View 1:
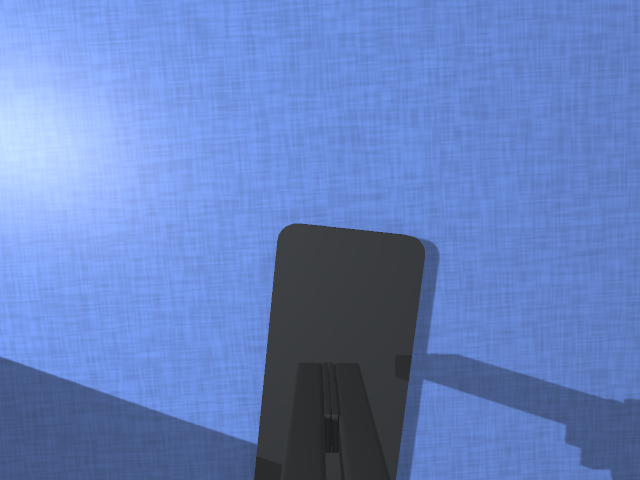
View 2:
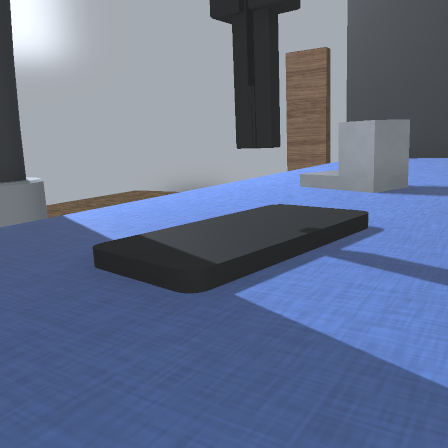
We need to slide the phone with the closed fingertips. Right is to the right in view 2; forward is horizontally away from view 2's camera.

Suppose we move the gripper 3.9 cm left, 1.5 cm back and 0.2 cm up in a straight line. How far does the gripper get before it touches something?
All the way
